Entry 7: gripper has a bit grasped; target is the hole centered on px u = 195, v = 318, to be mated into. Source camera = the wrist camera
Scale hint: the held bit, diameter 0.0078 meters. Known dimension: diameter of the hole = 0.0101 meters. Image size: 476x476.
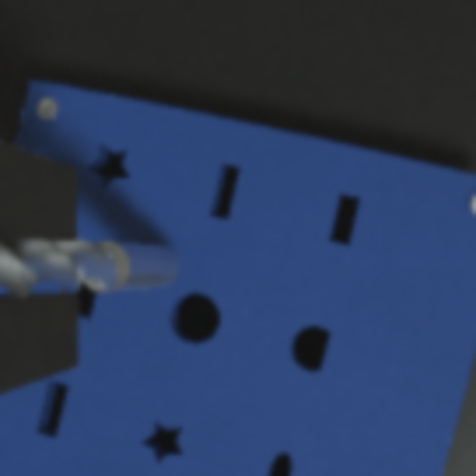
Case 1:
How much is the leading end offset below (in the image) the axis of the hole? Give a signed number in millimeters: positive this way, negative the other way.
-10

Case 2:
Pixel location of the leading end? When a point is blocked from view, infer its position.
(160,266)

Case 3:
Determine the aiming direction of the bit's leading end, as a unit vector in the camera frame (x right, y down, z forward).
[0.35, 0.02, 0.94]

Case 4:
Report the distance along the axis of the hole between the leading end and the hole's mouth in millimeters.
Hard to tell when looking along the axis: roughly 0 to 19 mm. A side view would help.

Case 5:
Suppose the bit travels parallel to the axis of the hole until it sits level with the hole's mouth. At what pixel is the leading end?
(167,266)

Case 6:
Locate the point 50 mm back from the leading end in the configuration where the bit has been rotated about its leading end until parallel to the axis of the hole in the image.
(89,266)
